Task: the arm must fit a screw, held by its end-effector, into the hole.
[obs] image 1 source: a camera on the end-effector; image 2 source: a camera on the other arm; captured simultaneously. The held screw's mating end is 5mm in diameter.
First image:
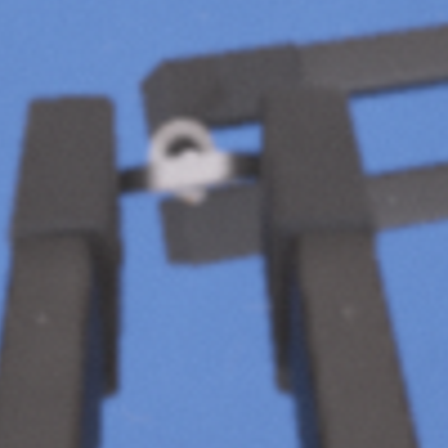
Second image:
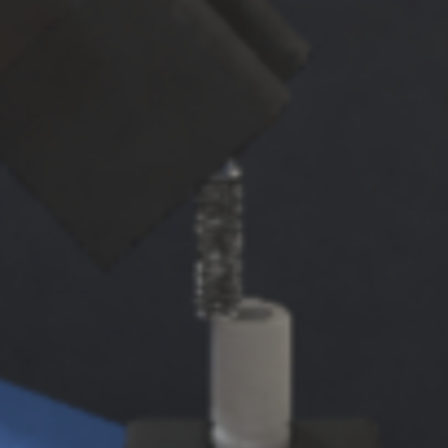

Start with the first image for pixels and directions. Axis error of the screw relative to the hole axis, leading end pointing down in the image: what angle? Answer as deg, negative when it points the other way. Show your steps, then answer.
Leading end at [190, 182]
20 mm back along its center line: [189, 174]
If it were straight, that would be at [184, 178]
The difference has a component of 4.3 px up in the image
At about 9.0 px/mm, that's 4.3 / 9.0 = 0.5 mm
Its tail end leans asin(0.5 / 20) = 1° that way, so its leading end points down in the image
So: 1
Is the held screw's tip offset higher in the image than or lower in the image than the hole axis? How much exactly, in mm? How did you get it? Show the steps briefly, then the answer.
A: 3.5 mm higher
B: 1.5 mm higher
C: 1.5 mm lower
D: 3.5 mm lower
Leading end at [190, 182], hole at [183, 154]
Gap along the axis ≈ 0.2 mm
Pushed straight in, it lands at [190, 182]
Its miss has a component of 28.0 px down in the image
Scale that way ≈ 7.91 px/mm
Offset = 28.0 / 7.91 = 3.5 mm
So: D
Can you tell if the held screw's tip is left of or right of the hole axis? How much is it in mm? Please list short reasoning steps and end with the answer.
Leading end at [190, 182], hole at [183, 154]
Gap along the axis ≈ 0.2 mm
Pushed straight in, it lands at [190, 182]
Its miss has a component of 6.6 px right
Scale that way ≈ 7.54 px/mm
Offset = 6.6 / 7.54 = 0.9 mm
So: Right, 0.9 mm
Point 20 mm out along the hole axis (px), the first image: [176, 147]
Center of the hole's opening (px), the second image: [250, 313]
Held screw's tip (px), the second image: [218, 312]
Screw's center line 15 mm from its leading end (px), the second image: [218, 184]
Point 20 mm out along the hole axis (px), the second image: [248, 139]
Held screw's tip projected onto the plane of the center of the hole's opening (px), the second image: [218, 314]
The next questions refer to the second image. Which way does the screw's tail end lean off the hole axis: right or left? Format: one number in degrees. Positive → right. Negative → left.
1
